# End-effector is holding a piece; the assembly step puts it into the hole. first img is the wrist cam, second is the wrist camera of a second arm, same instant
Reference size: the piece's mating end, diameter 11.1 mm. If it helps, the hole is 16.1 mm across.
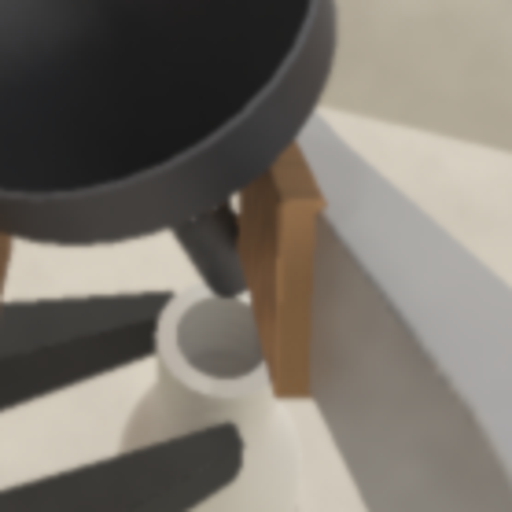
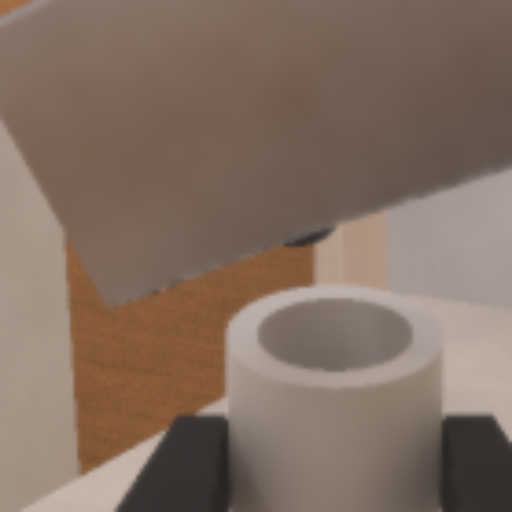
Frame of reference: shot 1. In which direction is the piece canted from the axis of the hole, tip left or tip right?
Right
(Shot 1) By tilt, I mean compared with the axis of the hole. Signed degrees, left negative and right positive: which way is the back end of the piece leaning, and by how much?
-16.4°
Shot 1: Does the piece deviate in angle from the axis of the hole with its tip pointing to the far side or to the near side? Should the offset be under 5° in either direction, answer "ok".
Far side
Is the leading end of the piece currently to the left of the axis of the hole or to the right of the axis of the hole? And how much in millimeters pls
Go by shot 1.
0.0 mm
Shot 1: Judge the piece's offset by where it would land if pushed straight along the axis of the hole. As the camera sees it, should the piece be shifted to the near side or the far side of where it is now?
the near side
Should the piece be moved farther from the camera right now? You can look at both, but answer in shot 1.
No
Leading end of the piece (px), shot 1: (230, 273)
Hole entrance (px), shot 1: (223, 336)
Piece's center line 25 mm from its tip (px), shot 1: (190, 195)
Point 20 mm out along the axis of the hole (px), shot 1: (230, 268)
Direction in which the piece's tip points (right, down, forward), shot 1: [0.32, 0.61, 0.73]
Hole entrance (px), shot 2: (335, 333)
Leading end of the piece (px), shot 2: (295, 217)
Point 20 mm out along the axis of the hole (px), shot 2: (335, 151)
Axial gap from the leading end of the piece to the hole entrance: 12.0 mm
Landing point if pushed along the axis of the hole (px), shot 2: (296, 323)
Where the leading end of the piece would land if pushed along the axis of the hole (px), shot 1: (225, 313)
